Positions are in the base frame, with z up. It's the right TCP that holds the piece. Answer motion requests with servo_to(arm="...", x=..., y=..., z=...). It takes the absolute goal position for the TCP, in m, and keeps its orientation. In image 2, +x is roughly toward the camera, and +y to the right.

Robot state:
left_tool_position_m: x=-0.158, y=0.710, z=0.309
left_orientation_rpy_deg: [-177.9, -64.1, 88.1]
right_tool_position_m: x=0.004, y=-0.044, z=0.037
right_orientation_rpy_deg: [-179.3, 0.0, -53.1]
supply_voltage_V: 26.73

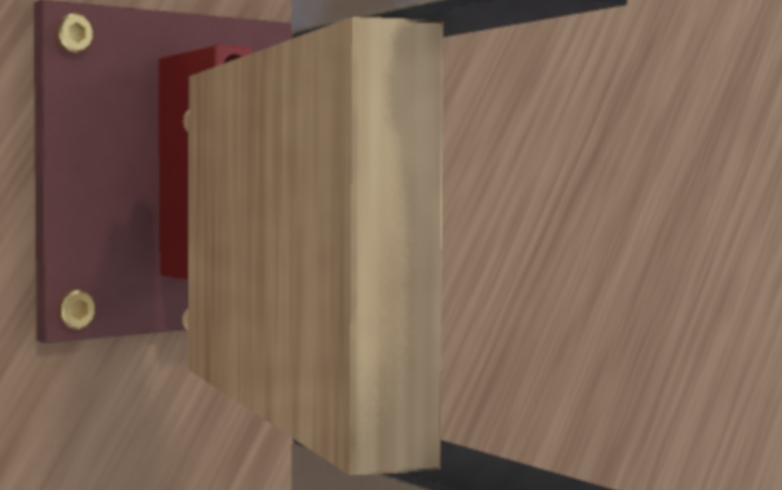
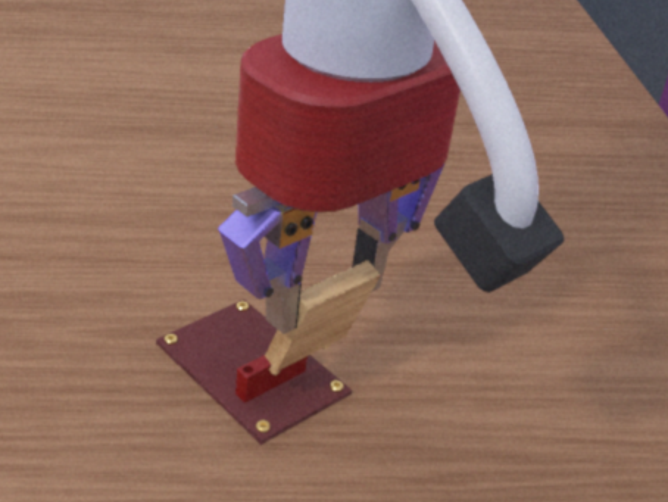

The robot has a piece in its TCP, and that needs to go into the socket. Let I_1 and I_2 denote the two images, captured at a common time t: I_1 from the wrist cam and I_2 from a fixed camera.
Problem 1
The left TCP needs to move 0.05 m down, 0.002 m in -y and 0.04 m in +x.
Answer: servo_to(arm="left", x=-0.118, y=0.708, z=0.259)
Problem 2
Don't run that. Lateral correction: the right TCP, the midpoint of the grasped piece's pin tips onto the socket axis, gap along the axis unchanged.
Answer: servo_to(arm="right", x=0.003, y=-0.056, z=0.037)
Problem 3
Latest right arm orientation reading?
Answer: [-179.3, 0.0, -53.1]
